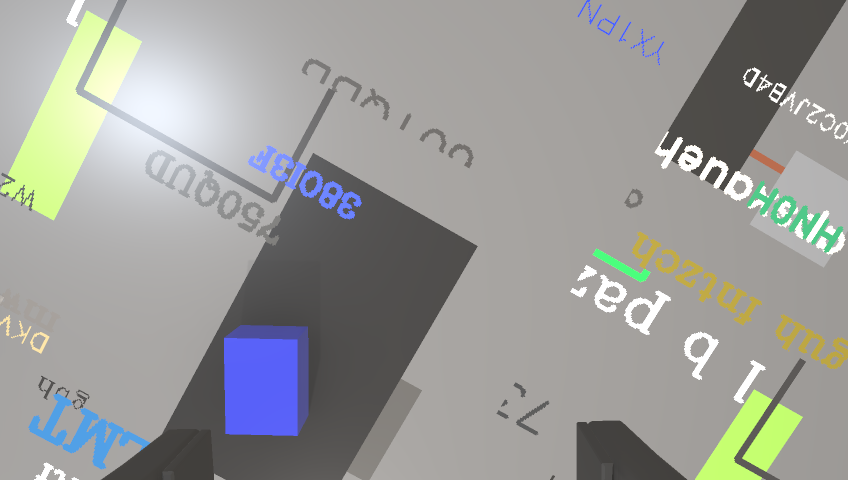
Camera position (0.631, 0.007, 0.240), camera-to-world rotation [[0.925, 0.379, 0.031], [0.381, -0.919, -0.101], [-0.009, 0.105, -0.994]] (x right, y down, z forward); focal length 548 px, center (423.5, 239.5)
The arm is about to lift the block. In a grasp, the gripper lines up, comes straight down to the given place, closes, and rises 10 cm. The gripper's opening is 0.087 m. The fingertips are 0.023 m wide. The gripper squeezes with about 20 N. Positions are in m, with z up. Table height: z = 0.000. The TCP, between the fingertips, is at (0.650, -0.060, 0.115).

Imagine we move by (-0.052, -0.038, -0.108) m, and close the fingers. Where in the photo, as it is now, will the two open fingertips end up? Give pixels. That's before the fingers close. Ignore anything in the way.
(169, 376) and (366, 372)

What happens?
It's held firmly, and lifts cleanly.

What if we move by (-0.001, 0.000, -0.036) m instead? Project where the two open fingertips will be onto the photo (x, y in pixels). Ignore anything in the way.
(255, 410) and (540, 404)

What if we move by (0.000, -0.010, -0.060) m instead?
(271, 407) and (518, 402)

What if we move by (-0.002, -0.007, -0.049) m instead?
(258, 411) and (520, 406)
